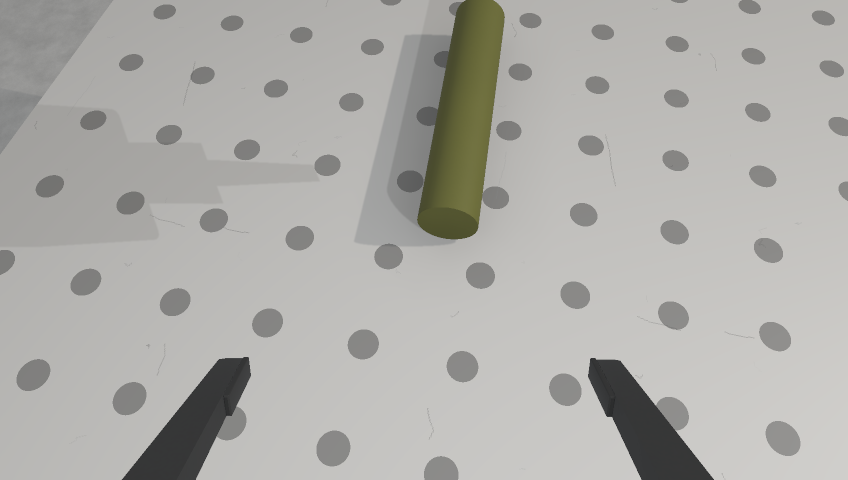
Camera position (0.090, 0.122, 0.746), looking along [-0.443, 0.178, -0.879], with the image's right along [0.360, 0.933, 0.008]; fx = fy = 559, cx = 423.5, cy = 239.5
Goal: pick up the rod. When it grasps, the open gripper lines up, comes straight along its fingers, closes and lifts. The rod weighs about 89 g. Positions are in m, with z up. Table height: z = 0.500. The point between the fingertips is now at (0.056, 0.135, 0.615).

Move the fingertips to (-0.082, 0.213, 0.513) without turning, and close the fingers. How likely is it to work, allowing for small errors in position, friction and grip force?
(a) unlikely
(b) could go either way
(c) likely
c

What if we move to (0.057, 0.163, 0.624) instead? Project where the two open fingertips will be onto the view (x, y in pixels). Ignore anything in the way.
(360, 316) and (707, 317)

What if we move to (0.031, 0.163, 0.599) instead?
(342, 268) and (617, 269)

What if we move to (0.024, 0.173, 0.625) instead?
(356, 189) and (666, 191)

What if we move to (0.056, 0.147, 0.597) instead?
(310, 369) and (608, 370)

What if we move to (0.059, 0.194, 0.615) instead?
(485, 296) and (801, 297)

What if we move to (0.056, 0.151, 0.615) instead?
(314, 343) and (646, 345)

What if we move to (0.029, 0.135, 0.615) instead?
(226, 268) and (537, 270)

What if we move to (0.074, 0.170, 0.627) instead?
(414, 374) and (785, 375)
